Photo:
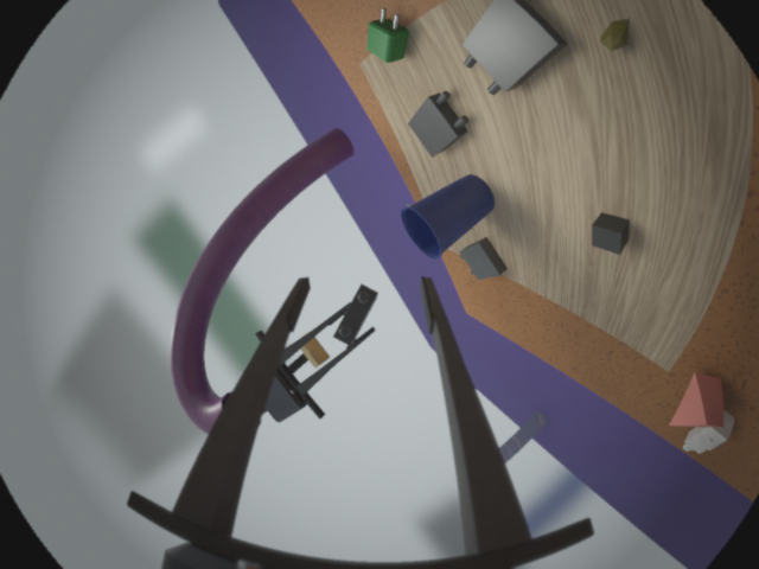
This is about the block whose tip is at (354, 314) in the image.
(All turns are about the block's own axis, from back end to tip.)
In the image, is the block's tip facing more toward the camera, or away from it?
toward
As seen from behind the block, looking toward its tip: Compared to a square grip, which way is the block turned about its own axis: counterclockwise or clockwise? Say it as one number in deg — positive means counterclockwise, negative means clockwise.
-24
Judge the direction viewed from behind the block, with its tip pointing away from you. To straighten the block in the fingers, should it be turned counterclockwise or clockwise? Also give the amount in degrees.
counterclockwise, 24°
